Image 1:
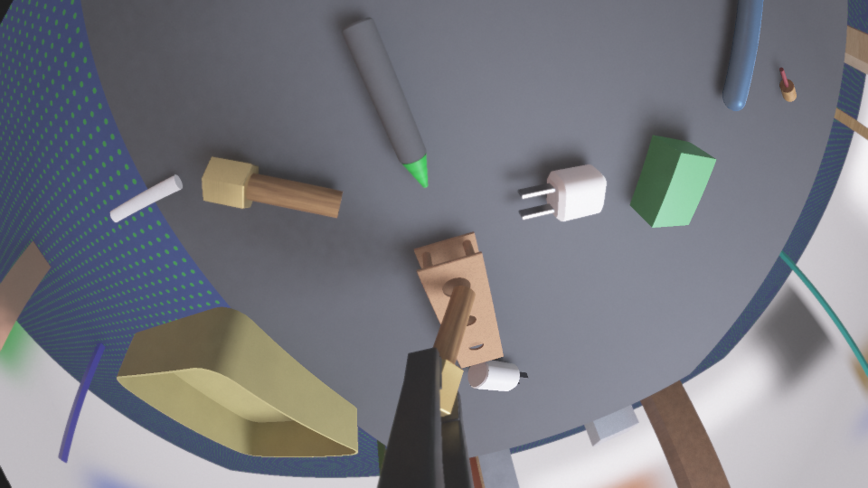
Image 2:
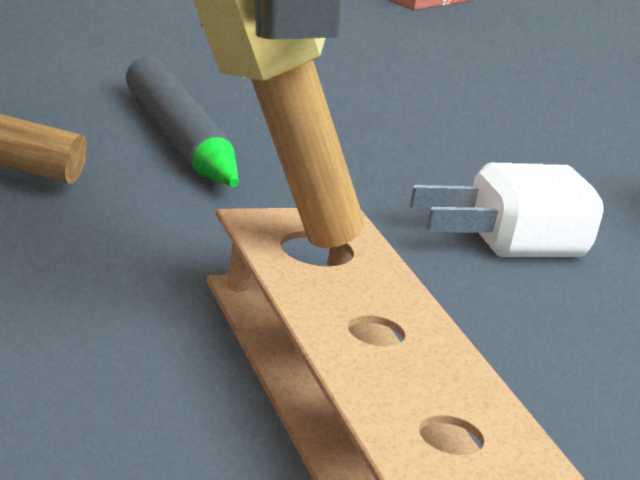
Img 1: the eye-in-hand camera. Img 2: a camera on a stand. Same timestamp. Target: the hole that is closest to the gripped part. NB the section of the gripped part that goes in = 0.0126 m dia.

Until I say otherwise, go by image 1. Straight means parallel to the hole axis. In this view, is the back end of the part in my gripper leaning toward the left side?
Yes
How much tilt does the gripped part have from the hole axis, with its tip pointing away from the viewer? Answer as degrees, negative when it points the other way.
-2.2
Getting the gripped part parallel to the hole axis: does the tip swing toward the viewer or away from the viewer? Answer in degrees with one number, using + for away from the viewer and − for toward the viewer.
2.2
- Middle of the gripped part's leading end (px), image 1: (464,292)
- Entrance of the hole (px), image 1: (456,287)
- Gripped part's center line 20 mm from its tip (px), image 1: (454,323)
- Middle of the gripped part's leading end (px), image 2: (335,229)
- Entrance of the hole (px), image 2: (317,248)
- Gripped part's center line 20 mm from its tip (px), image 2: (309,152)
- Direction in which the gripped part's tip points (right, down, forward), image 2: [0.27, 0.77, 0.57]
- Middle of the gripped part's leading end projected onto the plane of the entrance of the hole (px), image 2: (332,248)
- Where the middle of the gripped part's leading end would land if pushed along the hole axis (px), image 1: (462,286)
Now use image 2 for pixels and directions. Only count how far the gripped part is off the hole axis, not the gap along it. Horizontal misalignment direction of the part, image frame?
right
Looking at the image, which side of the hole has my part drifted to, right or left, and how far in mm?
Right, 3.2 mm
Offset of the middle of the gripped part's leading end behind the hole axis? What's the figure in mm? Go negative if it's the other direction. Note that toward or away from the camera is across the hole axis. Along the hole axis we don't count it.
1.1
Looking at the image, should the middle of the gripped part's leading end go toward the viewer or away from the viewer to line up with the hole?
Toward
